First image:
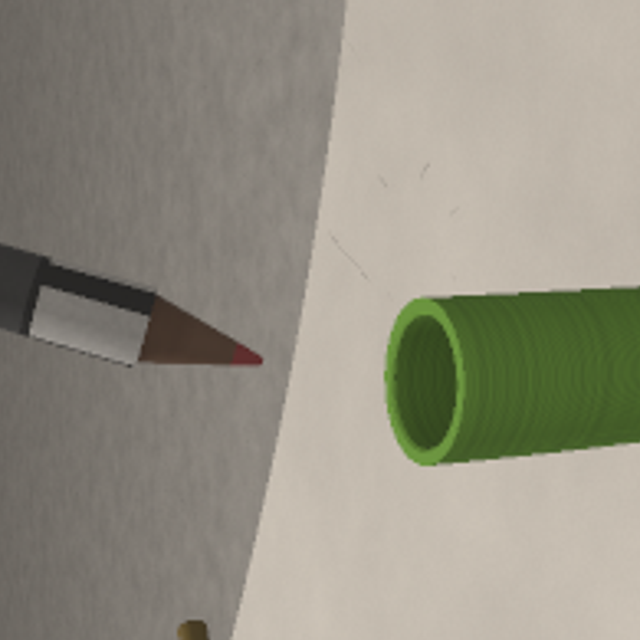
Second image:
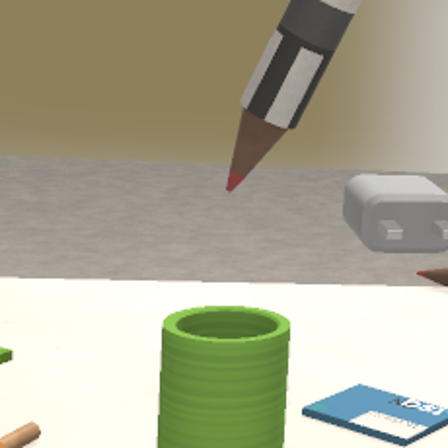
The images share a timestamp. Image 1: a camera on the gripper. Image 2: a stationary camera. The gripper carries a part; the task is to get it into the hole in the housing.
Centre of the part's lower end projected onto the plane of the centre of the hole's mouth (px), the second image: [221, 330]
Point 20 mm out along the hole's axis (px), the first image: [272, 391]
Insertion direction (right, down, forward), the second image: [-0.08, 0.99, 0.12]
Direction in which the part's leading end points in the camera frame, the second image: [-0.47, 0.87, 0.16]
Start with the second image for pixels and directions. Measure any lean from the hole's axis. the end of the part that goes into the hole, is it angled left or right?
left
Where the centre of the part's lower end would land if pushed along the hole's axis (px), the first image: [432, 352]
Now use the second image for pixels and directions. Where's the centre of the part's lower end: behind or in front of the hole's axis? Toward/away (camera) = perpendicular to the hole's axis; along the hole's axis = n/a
In front
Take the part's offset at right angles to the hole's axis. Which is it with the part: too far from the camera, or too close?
Too close to the camera, 4.4 mm.
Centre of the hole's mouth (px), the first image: [422, 381]
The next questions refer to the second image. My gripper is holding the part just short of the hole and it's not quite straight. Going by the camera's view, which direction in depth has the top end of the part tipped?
Toward the camera
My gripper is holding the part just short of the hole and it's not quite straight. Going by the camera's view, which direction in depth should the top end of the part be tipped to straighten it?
Away from the camera
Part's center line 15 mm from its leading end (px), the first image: [135, 325]
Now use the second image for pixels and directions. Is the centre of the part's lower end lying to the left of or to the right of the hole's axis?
Left
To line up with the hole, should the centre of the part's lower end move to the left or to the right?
Right
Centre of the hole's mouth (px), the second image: [227, 322]
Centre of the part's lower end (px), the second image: [228, 190]
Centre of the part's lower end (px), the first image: [262, 361]
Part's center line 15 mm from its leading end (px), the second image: [271, 106]
